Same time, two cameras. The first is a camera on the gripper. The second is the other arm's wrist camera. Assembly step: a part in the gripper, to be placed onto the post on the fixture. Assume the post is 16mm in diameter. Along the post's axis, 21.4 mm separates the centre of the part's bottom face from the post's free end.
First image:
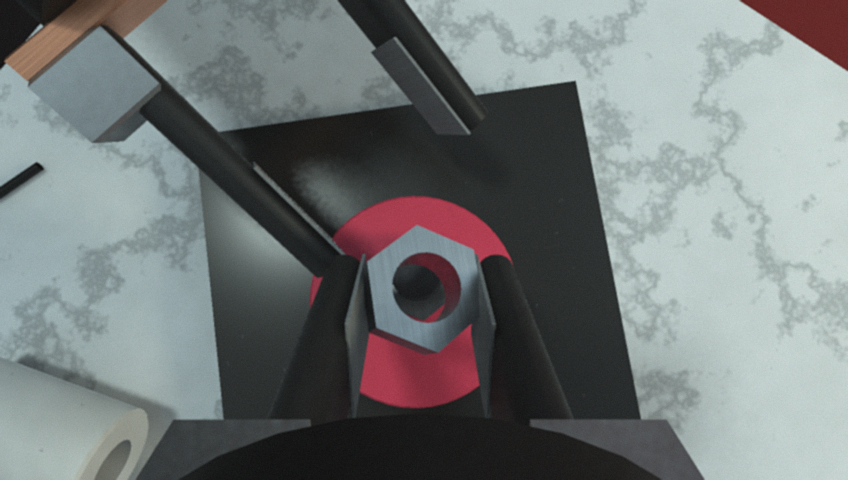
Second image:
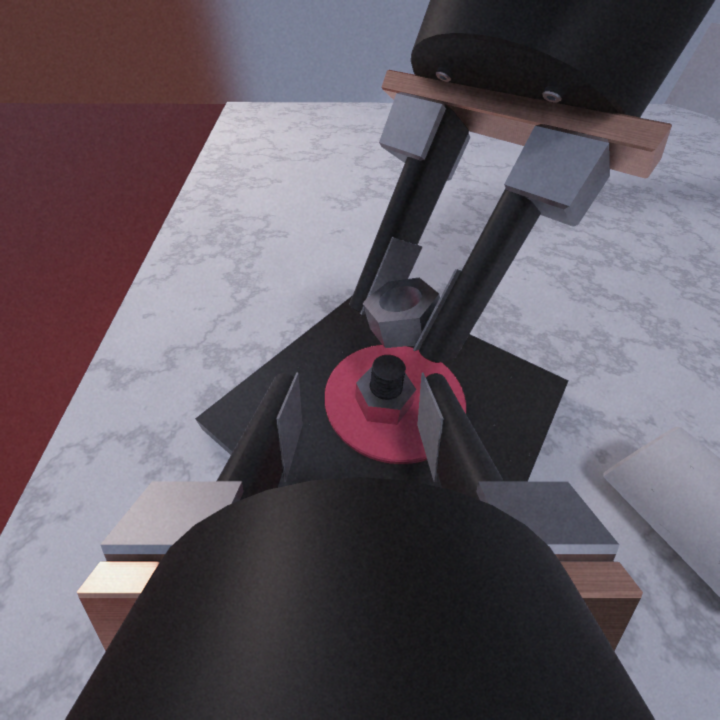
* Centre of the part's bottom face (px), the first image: [414, 295]
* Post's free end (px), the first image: [416, 274]
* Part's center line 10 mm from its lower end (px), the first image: [423, 289]
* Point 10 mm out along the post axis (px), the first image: [416, 272]
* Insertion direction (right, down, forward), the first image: [0.00, 0.12, 0.99]
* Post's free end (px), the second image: [389, 366]
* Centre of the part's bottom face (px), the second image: [405, 325]
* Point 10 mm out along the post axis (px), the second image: [391, 351]
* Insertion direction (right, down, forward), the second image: [-0.03, 0.66, 0.75]
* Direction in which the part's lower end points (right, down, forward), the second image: [0.24, 0.68, 0.69]
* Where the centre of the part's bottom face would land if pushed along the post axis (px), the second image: [398, 359]
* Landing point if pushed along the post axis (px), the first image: [415, 295]

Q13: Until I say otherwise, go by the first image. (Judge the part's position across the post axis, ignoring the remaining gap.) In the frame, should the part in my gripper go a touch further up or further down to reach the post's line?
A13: up

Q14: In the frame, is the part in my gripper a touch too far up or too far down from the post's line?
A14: down

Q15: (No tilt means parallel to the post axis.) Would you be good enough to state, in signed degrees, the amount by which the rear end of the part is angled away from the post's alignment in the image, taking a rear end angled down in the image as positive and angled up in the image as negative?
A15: -9°

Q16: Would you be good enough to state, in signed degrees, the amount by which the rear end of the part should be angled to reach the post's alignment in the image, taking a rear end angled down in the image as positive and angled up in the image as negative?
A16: +9°

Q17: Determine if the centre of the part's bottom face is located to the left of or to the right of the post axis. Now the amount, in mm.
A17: 0 mm

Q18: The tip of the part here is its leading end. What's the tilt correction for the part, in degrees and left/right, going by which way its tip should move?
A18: 13° right

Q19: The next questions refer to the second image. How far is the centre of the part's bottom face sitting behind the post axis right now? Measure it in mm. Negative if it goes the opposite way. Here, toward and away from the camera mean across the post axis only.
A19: 5

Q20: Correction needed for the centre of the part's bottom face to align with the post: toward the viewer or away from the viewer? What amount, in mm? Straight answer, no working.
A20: Toward, 5 mm
